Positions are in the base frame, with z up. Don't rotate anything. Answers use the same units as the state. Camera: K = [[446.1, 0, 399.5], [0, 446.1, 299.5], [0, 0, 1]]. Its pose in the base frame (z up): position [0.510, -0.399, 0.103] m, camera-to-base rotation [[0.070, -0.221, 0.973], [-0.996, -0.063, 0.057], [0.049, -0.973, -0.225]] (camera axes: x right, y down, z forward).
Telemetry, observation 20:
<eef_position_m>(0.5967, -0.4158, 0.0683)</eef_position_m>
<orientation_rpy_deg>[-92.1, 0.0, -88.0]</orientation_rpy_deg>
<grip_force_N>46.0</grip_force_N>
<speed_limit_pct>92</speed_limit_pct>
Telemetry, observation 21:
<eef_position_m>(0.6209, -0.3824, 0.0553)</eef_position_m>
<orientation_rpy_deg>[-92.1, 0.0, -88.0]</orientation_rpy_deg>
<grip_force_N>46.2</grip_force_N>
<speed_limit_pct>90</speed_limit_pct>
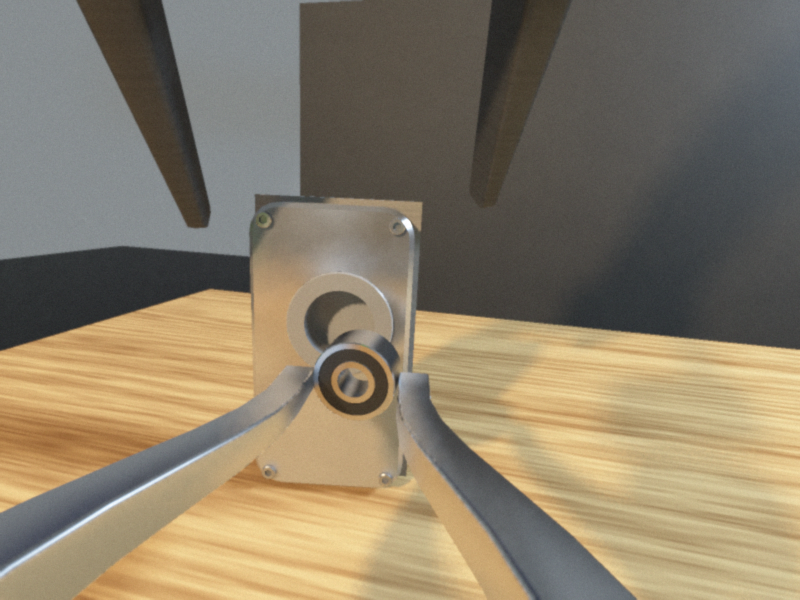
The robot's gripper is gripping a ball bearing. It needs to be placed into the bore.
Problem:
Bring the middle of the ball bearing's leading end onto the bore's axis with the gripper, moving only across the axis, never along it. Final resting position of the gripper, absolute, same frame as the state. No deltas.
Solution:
(0.6205, -0.3724, 0.0609)

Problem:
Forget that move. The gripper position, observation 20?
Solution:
(0.5967, -0.4158, 0.0683)

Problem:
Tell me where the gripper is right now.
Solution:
(0.6209, -0.3824, 0.0553)
